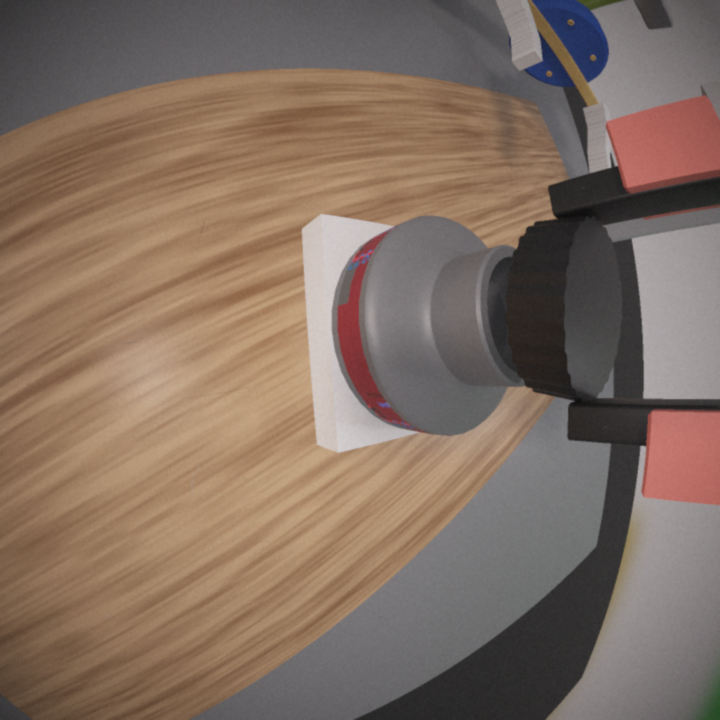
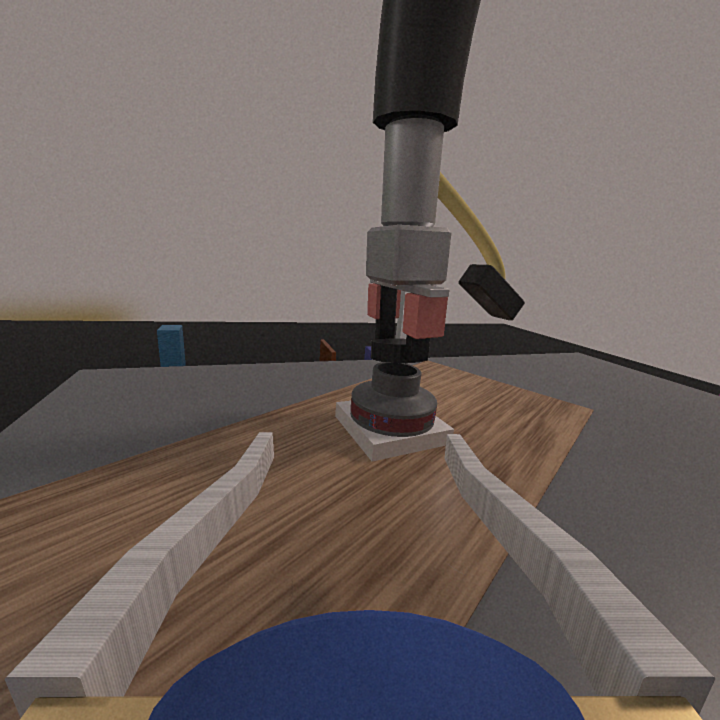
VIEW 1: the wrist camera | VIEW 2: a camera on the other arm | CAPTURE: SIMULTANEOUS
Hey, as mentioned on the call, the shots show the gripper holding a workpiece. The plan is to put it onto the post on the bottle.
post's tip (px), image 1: [521, 314]
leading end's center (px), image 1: [550, 307]
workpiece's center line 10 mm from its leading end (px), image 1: [581, 309]
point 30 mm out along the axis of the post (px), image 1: [612, 303]
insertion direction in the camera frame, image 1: [-0.55, 0.02, 0.84]
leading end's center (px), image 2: [398, 358]
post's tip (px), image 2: [397, 369]
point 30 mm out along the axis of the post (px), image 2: [400, 337]
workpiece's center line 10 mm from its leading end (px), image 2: [399, 347]
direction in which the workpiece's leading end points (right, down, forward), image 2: [-0.01, 0.99, 0.16]
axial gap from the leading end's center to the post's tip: 10 mm
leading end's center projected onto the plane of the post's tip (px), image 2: [397, 369]
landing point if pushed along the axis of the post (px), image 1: [521, 311]
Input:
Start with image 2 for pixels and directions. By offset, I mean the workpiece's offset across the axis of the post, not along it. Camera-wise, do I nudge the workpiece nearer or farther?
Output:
farther
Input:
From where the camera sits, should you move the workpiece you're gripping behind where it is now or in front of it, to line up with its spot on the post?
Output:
Behind
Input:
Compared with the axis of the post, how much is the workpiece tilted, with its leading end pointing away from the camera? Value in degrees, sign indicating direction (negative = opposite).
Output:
-8
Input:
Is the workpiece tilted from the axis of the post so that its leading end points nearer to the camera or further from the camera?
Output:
nearer
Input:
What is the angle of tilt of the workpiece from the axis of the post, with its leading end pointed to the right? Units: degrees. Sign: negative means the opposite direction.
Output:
5
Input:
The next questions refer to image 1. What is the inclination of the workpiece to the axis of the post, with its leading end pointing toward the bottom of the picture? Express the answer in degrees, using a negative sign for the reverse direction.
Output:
-9
